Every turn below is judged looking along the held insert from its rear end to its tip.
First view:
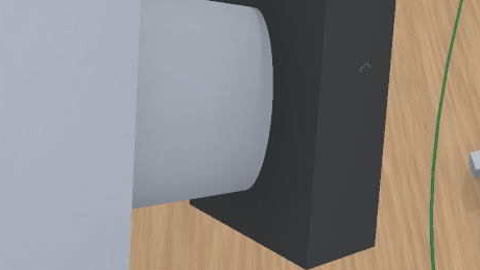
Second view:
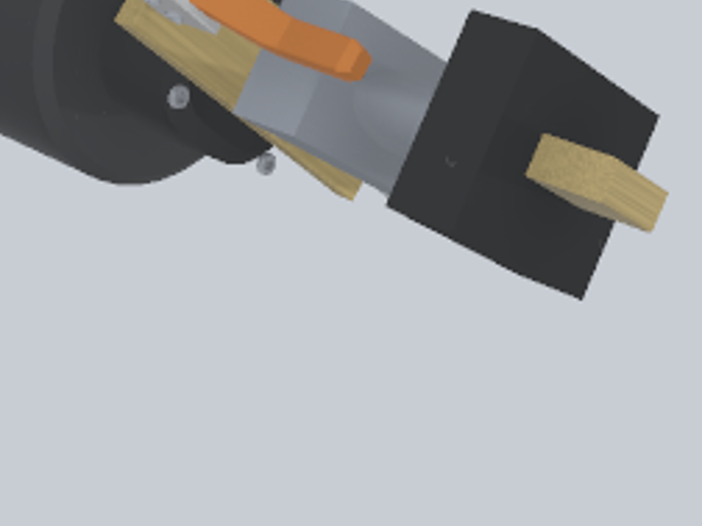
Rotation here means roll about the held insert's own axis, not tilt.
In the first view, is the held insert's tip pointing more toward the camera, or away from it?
Away
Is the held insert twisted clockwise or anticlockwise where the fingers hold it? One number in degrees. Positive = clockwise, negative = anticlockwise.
+7
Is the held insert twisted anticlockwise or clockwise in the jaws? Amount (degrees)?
Clockwise, 7 degrees
